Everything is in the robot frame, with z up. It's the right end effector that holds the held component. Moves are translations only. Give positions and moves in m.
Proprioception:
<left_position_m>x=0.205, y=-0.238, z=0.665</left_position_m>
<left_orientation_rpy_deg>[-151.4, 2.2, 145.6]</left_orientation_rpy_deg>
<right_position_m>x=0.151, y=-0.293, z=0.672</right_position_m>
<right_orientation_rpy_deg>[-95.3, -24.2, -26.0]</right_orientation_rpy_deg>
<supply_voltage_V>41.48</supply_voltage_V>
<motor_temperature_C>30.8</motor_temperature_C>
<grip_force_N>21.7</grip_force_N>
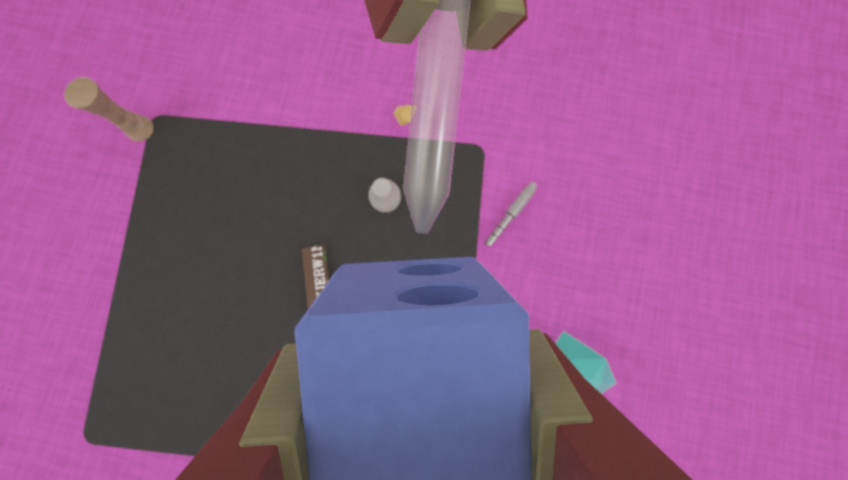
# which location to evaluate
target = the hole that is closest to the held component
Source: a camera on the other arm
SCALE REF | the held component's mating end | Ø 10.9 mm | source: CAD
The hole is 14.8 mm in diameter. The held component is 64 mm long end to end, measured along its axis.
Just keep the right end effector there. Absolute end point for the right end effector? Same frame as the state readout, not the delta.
x=0.151, y=-0.293, z=0.672
